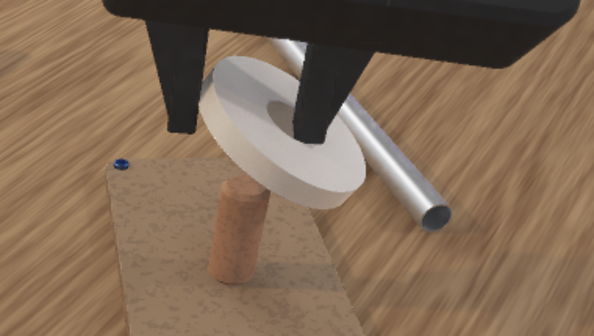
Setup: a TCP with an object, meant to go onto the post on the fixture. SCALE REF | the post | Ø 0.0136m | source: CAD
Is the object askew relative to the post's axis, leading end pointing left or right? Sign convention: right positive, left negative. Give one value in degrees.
-29

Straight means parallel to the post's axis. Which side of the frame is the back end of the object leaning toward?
Right

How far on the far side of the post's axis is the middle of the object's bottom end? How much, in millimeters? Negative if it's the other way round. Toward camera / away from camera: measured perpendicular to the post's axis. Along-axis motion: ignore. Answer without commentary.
-2.1

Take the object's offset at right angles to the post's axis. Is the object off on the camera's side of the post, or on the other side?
the camera's side

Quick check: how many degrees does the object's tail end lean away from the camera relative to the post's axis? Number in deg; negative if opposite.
-1

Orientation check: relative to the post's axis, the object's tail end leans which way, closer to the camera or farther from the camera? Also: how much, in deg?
1 deg closer

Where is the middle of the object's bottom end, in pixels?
(273, 140)

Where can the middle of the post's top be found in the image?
(246, 185)

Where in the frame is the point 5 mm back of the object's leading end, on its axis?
(286, 126)

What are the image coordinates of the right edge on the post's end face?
(266, 187)

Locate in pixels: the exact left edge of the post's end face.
(227, 182)

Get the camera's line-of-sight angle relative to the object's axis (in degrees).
66

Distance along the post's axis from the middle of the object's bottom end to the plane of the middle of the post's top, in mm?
15.6 mm

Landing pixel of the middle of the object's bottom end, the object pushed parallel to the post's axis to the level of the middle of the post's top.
(263, 191)

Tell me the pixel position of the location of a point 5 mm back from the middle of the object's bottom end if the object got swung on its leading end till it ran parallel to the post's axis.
(277, 122)
